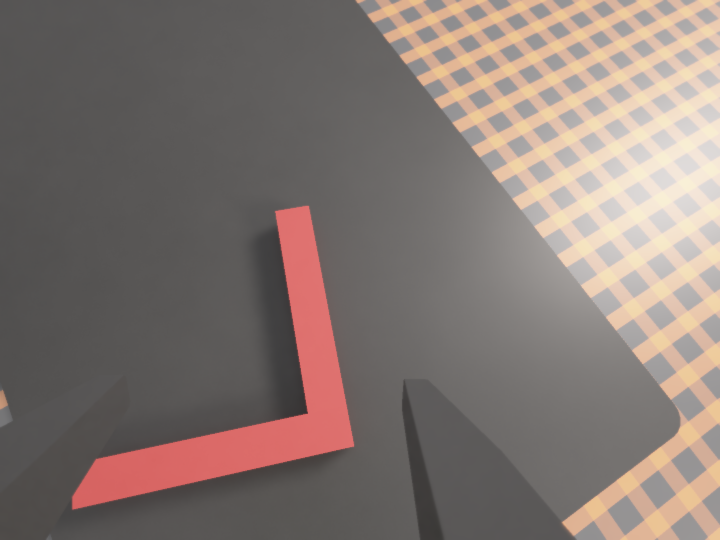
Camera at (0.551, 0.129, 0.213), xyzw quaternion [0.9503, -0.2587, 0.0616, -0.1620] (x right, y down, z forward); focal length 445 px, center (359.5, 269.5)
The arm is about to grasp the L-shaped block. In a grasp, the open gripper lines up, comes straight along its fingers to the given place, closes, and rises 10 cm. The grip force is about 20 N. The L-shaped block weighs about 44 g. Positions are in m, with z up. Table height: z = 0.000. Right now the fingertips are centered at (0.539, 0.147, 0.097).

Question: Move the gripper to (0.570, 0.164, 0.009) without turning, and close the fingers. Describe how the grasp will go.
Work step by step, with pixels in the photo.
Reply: Open fingertips: (266, 338) and (414, 340)
Their height above the table: 0.009 m
Way in: clear.
The fingers overlap it by 0.011 m from their tips.
Width at the pads: 0.018 m
Once gripped, the pads press on it about 10° from head-on.
Weight: about 44 g
Center of mass: (264, 380)
The pads can hold that.
Answer: It's held firmly, and lifts cleanly.

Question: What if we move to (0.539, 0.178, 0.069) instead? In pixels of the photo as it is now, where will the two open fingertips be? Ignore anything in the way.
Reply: (133, 313) and (342, 316)

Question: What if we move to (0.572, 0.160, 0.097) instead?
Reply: (227, 282) and (478, 287)

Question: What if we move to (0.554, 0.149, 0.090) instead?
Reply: (191, 355) and (440, 359)
